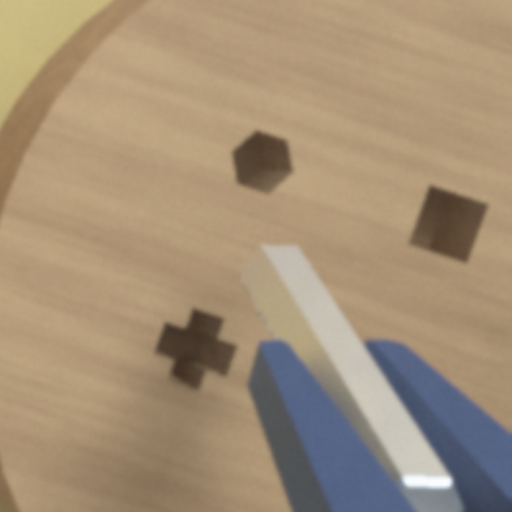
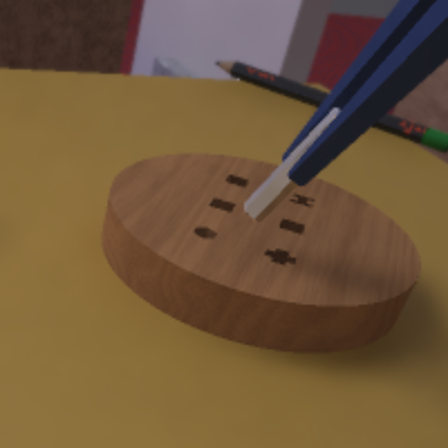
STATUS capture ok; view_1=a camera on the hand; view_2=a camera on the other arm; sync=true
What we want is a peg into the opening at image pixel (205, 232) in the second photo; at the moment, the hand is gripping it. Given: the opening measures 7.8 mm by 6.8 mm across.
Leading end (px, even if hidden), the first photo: [271, 268]
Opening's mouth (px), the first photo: [262, 162]
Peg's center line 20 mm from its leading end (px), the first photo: [341, 384]
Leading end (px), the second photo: [251, 213]
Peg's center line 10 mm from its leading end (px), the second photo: [275, 188]
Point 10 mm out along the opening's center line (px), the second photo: [213, 202]
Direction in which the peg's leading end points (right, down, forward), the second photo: [-0.54, 0.58, 0.60]
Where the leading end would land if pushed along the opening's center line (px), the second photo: [242, 244]
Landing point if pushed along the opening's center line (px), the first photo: [228, 255]

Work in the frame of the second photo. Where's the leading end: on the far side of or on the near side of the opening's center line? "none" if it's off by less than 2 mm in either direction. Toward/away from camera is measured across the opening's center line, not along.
none

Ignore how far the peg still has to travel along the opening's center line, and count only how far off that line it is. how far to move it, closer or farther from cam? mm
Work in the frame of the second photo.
farther, 1.2 mm

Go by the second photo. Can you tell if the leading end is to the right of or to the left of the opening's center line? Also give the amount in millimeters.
11.6 mm right

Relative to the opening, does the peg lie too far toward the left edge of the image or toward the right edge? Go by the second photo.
It lies too far toward the right edge.

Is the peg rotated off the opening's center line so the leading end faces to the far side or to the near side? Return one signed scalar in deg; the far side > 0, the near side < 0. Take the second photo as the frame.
0.5

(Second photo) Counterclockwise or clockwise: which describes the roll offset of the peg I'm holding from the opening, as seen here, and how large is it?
Counterclockwise, 18.3°.

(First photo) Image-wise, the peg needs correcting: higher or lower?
Higher
